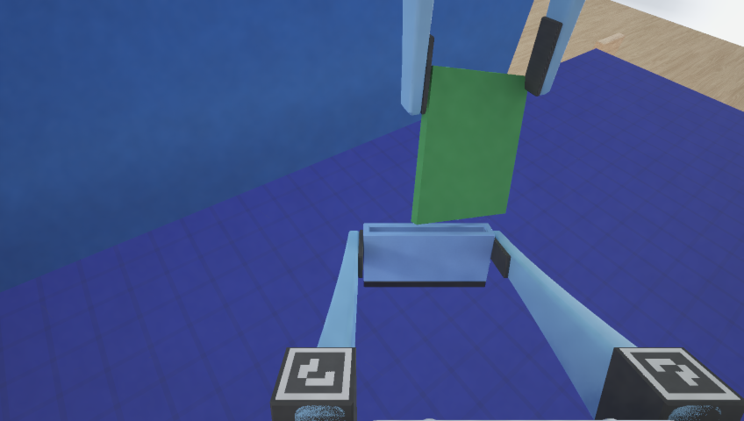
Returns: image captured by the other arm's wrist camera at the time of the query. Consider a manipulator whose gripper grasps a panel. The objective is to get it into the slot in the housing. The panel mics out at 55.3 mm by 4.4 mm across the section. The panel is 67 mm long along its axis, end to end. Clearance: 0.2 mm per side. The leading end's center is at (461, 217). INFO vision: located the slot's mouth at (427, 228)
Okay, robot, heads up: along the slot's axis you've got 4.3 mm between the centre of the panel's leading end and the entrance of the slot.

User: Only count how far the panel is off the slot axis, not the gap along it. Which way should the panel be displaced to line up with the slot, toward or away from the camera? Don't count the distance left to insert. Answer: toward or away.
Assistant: toward

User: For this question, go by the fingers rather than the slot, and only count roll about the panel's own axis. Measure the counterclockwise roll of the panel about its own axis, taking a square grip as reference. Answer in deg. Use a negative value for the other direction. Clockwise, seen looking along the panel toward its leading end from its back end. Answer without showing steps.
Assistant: 11

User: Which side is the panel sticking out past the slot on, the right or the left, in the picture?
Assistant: right

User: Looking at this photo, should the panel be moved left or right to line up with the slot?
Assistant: It should be moved left.

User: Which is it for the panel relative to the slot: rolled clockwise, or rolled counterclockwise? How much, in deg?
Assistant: Counterclockwise, 27°

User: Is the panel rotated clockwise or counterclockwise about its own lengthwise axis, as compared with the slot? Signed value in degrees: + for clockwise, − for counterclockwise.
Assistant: -27

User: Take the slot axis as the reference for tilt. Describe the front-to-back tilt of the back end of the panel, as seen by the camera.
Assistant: Leaning away from the camera

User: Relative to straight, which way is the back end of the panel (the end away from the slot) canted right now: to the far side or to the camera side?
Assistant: Far side

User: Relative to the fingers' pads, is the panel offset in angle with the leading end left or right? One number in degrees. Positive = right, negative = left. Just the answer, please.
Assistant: -11
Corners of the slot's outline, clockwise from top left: (369, 226), (484, 226), (486, 231), (369, 231)
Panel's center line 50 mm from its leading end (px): (476, 111)
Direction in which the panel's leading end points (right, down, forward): [-0.06, 0.95, 0.29]
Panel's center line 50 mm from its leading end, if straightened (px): (475, 114)
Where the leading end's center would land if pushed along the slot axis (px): (460, 225)
